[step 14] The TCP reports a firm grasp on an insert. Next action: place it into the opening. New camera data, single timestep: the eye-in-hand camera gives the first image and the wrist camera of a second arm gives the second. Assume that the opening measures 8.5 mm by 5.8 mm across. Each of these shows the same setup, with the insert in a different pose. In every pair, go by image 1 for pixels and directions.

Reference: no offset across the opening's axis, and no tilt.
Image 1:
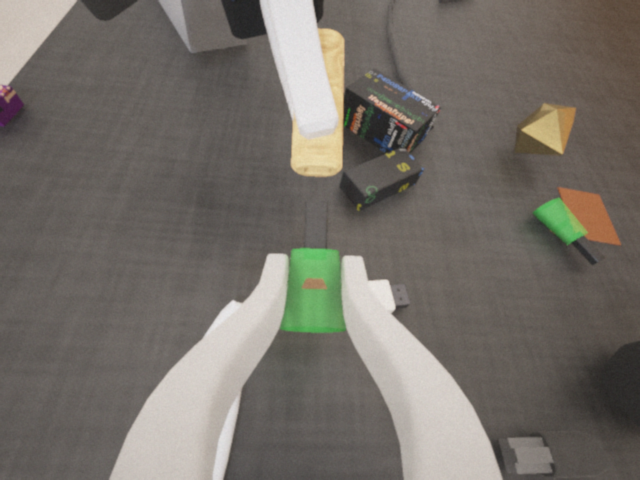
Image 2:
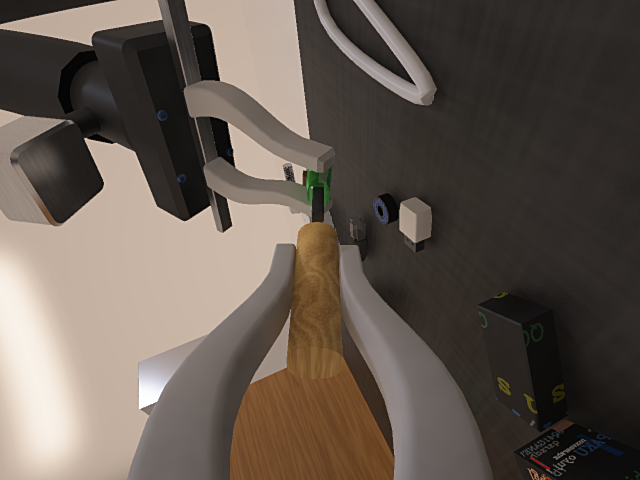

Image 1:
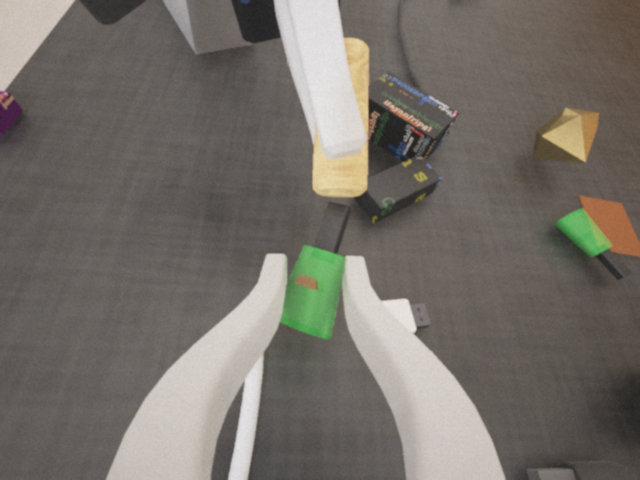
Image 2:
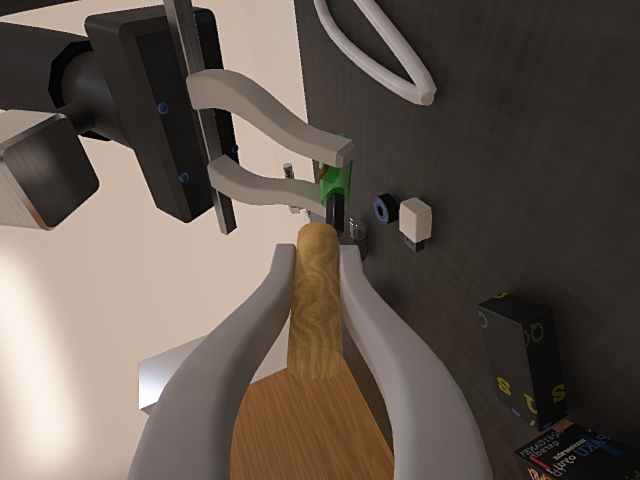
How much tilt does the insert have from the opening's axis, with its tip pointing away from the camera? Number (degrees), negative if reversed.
0
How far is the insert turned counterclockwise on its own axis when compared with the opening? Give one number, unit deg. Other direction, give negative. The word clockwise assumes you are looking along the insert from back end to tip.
24
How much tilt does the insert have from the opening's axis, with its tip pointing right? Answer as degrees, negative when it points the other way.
17
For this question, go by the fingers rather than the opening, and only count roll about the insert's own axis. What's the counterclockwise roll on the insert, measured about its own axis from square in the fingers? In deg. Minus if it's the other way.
24
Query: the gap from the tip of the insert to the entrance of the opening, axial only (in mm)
3
